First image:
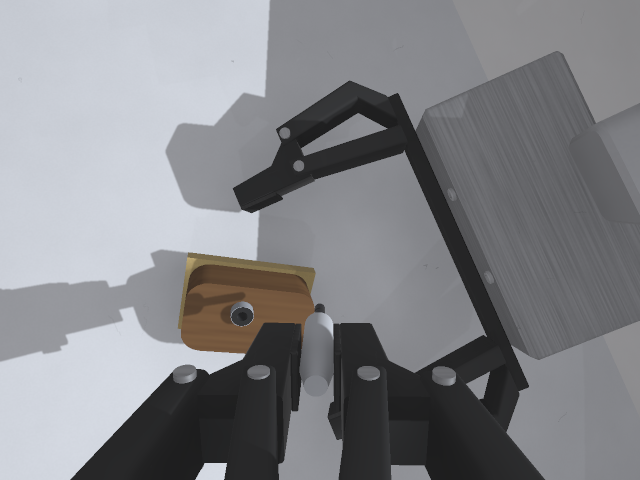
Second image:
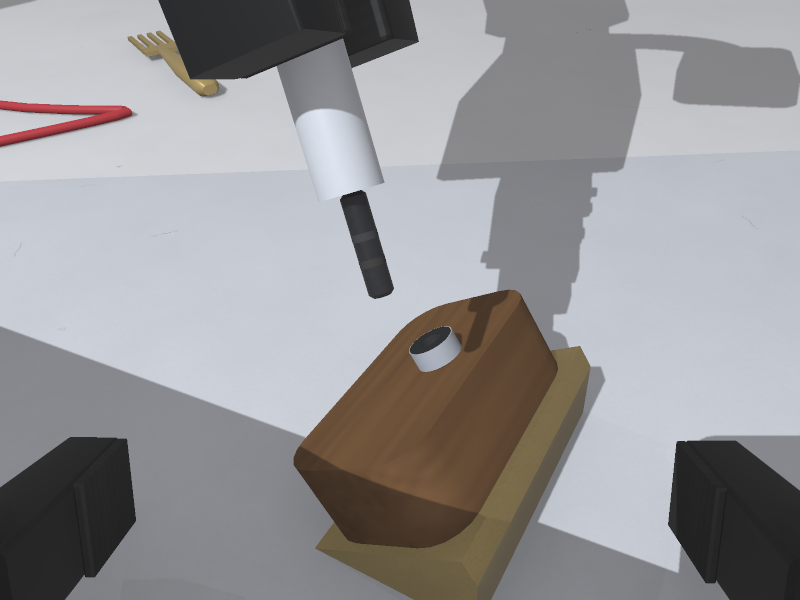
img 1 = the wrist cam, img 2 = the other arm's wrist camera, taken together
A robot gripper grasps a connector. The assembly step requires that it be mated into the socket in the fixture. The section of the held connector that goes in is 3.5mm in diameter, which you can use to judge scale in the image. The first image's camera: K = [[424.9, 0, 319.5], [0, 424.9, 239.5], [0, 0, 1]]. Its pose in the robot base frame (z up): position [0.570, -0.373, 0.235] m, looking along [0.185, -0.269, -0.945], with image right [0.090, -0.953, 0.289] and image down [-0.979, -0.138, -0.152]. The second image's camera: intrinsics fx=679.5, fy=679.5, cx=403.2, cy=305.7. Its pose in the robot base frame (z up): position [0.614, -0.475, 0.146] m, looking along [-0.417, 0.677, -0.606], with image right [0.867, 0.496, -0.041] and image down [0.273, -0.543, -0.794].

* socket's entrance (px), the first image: [242, 316]
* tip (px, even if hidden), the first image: [319, 307]
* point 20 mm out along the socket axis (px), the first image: [244, 347]
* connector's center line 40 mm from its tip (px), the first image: [316, 370]
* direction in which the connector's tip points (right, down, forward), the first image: [0.02, -0.24, 0.97]
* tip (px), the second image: [382, 295]
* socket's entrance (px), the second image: [430, 340]
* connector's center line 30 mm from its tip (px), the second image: [313, 66]
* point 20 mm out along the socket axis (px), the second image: [375, 247]
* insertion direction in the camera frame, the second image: [0.49, 0.82, 0.30]
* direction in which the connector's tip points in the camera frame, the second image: [0.28, 0.94, 0.19]
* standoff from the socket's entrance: 0.0203 m
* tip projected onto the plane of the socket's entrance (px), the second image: [453, 414]
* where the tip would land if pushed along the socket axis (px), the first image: [309, 280]

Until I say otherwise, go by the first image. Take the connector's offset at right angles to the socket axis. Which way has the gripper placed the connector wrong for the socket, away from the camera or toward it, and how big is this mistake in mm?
Toward the camera, 9.3 mm.

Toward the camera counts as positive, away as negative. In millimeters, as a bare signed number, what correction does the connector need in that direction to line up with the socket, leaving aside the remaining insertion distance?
-9.3

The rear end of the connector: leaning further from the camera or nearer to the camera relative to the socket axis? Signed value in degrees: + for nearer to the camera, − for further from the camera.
10.6

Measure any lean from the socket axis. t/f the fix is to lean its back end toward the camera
false

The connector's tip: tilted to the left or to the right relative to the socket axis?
right

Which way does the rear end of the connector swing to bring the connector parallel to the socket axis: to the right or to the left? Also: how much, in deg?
right, 11.2°

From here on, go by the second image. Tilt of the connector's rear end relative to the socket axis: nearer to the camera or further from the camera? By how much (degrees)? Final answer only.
further, 6.3°

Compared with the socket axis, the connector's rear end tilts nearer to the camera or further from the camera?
further
